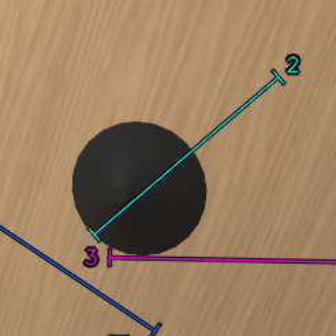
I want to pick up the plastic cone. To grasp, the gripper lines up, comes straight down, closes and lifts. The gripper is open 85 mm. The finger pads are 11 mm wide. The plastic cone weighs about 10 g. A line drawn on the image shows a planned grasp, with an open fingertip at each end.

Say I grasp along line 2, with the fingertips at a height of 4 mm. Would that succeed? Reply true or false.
false
